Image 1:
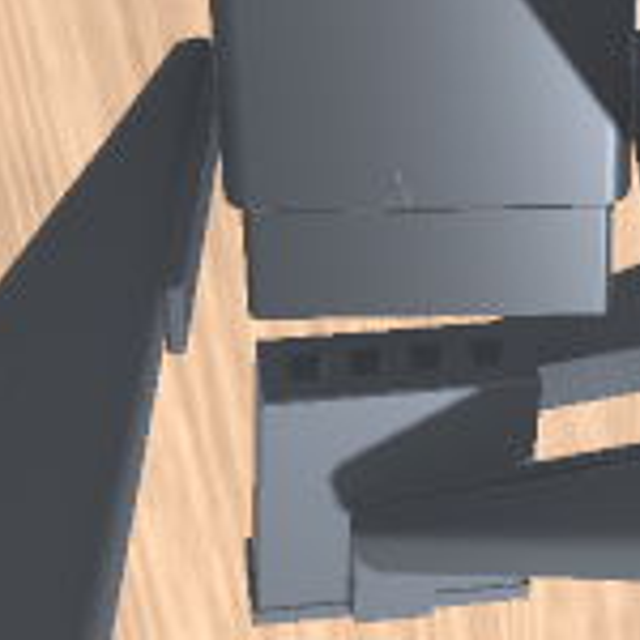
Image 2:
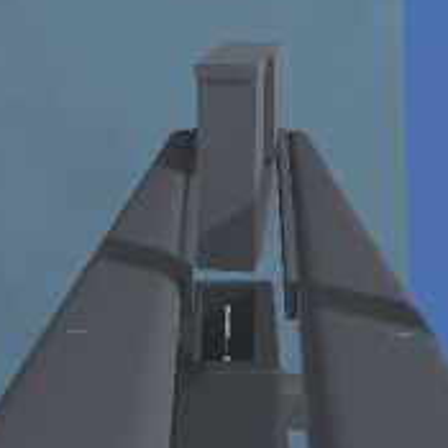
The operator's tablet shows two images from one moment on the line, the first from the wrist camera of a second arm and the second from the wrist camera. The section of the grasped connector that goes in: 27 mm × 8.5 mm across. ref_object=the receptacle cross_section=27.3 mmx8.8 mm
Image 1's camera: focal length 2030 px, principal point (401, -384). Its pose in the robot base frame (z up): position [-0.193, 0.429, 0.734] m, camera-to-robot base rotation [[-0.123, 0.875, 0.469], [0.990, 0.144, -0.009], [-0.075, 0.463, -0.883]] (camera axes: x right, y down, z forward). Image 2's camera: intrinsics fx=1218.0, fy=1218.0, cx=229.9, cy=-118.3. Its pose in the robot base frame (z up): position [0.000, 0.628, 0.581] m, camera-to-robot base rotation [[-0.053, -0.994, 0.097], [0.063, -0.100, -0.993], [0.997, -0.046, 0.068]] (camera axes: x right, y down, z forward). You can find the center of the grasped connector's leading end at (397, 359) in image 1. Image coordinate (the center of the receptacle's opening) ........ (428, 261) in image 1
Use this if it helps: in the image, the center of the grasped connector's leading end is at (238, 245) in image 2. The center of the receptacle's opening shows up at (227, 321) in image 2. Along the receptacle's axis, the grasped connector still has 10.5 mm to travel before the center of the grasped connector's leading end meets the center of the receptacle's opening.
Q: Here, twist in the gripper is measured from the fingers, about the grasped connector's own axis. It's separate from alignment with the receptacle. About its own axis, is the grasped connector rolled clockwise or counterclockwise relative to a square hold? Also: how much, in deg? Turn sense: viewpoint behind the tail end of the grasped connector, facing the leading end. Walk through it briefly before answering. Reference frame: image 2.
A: Across its leading end, its midline runs from (211, 243) to (266, 246)
Square in the fingers, that would run from (211, 245) to (266, 245)
So it's rolled about 8° clockwise
Answer: clockwise, 8 deg

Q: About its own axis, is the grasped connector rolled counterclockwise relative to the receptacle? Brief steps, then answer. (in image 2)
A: Across its leading end, its midline runs from (211, 243) to (266, 246)
Matched to the receptacle, that would run from (211, 245) to (266, 245)
So it's rolled about 8° clockwise
Answer: no

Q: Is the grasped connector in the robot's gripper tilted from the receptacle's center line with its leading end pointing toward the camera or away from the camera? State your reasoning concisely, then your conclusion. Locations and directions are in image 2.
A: Leading end at (238, 245)
20 mm back along its center line: (239, 114)
If it were straight, that would be at (240, 116)
The difference has a component of 2.0 px away from the camera
At about 1.57 px/mm, that's 2.0 / 1.57 = 1.3 mm
Its tail end leans asin(1.3 / 20) = 4° that way, so its leading end points toward the camera
Answer: toward

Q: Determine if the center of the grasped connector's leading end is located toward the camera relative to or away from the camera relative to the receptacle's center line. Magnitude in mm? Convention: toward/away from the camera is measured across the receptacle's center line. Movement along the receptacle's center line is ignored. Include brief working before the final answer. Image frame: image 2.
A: Image 2: leading end at (238, 245), receptacle at (227, 321)
Image 1: leading end at (397, 359), receptacle at (428, 261)
Let g be the gap along the axis, d the offset away from image 2's camera, and s the offset to the right in image 2
s ≈ 1.7 mm
In image 2 it looks 11.0 mm out along the axis: 0.92 g + 0.38 d = 11.0
In image 1 it looks -3.2 mm across the axis (right is positive): -1.0 d = -3.2
Solving: g = 10.6 mm, d = 3.2 mm
Answer: away, 3.2 mm

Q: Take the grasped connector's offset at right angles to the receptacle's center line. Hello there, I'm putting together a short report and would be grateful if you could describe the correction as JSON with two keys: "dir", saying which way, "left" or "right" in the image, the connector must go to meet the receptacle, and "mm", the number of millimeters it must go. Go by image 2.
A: {"dir": "left", "mm": 1.7}

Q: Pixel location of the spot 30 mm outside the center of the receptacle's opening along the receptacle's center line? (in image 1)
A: (433, 490)

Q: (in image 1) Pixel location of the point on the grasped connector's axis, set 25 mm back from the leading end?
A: (387, 543)

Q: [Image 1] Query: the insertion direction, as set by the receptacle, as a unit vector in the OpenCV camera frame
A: [-0.02, -0.91, -0.42]

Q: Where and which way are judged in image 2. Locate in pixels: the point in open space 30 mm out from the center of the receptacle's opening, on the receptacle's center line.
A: (228, 125)

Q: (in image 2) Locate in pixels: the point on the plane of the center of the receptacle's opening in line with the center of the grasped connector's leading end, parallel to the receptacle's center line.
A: (238, 312)

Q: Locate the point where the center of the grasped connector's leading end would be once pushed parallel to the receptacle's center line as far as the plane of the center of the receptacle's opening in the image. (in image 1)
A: (395, 275)

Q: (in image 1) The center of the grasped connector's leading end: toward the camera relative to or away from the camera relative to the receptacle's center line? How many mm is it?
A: toward, 1.7 mm

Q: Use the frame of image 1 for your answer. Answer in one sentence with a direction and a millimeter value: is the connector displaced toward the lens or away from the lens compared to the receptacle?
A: It is displaced 1.7 mm toward the lens.
